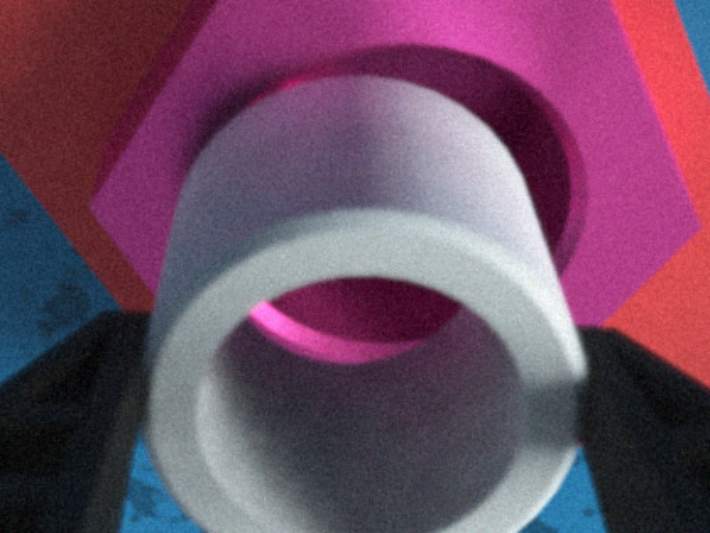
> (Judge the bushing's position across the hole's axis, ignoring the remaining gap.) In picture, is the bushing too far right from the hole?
No

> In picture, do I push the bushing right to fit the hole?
Yes

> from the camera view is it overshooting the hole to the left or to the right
to the left

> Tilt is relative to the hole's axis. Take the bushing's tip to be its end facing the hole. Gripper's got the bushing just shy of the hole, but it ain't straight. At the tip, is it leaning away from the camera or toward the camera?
Away

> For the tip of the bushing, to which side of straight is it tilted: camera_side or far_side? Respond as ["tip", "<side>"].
["tip", "far_side"]

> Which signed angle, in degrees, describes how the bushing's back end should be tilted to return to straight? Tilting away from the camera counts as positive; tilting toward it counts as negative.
+10°
